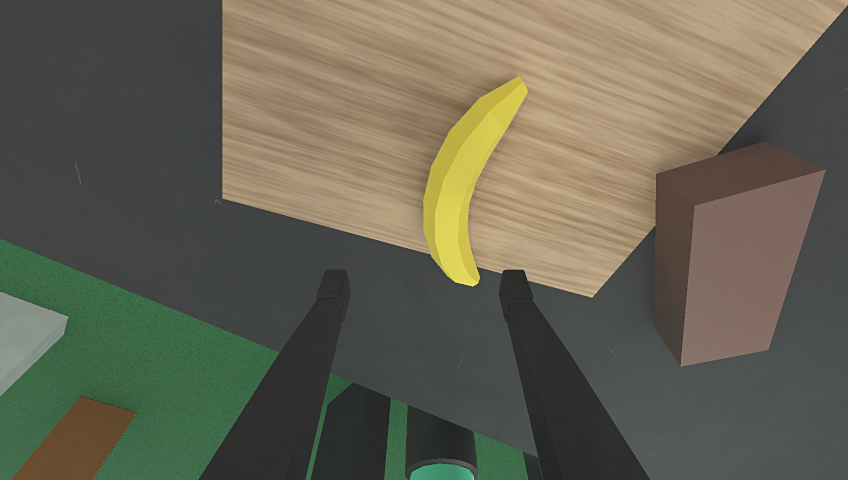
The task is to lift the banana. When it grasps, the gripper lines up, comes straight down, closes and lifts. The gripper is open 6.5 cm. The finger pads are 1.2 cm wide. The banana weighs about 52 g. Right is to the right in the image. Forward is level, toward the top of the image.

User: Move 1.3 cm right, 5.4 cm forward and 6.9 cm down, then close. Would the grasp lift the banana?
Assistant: No

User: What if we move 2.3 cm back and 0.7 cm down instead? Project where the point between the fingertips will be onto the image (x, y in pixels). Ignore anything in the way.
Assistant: (424, 307)

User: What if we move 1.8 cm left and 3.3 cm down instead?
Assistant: (389, 237)
